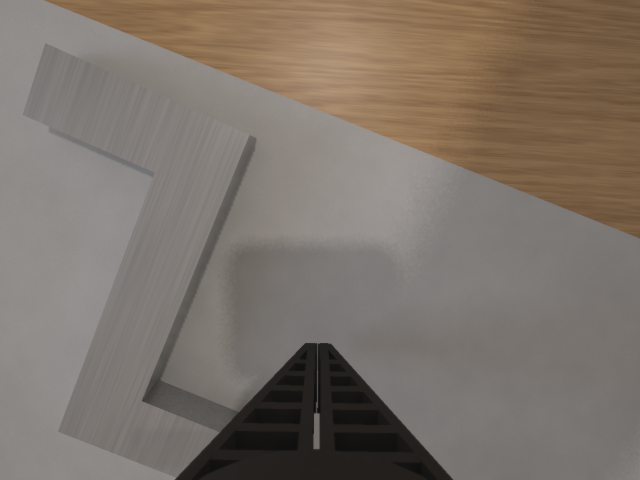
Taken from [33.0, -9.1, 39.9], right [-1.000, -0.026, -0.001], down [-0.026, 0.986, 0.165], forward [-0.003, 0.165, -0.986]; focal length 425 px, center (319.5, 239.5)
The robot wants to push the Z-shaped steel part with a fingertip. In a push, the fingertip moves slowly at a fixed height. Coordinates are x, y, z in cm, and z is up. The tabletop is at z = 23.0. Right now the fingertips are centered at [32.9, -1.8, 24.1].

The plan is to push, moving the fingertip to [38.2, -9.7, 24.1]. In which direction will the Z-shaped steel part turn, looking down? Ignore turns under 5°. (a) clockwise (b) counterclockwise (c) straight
b
